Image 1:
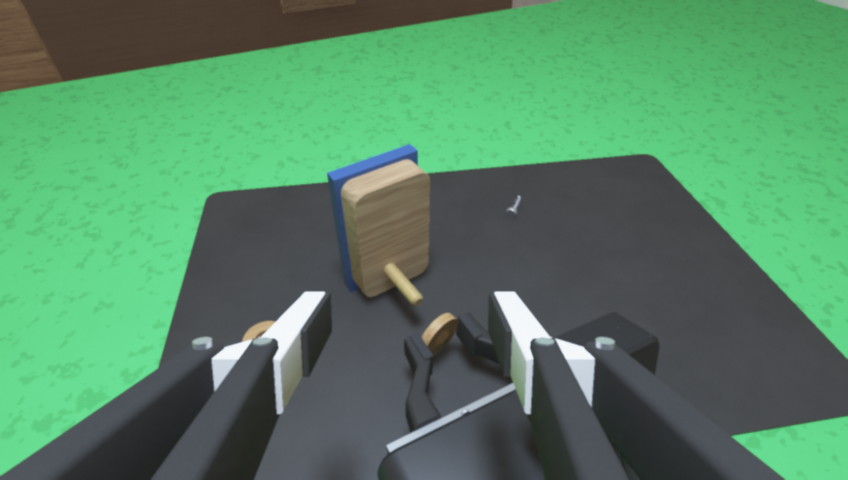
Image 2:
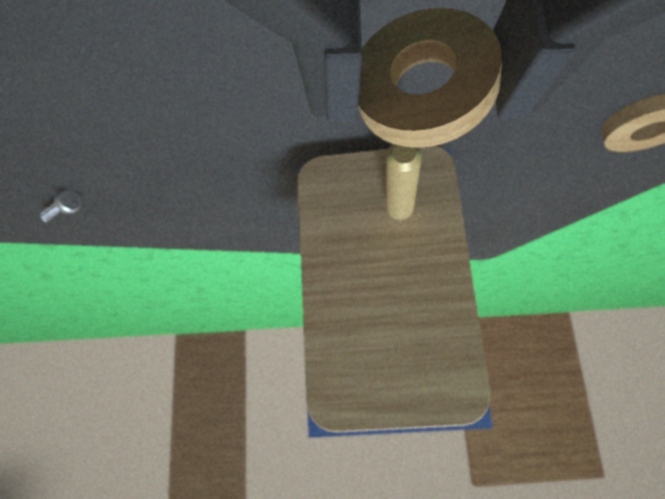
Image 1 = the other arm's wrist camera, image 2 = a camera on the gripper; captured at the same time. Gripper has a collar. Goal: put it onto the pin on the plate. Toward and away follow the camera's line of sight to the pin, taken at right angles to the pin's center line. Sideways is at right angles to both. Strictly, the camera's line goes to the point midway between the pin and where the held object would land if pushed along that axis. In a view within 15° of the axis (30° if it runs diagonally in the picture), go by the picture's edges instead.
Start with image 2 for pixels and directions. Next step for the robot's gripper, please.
Tilt the collar's back end 11° right, pivoting on its leading end. Shift the collar 3.3 mm left and 2.0 mm closer to the camera. Then guide it straight on.

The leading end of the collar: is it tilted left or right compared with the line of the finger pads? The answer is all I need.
right
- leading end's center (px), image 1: [435, 331]
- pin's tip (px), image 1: [418, 302]
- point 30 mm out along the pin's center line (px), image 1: [446, 334]
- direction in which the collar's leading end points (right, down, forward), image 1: [-0.70, -0.53, 0.48]
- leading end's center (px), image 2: [426, 86]
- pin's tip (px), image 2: [404, 153]
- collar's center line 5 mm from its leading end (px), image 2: [423, 69]
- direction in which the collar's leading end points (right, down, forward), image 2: [0.30, 0.33, 0.90]
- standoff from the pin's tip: 23.9 mm
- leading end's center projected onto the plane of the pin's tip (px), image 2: [418, 146]
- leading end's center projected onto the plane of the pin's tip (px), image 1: [413, 305]
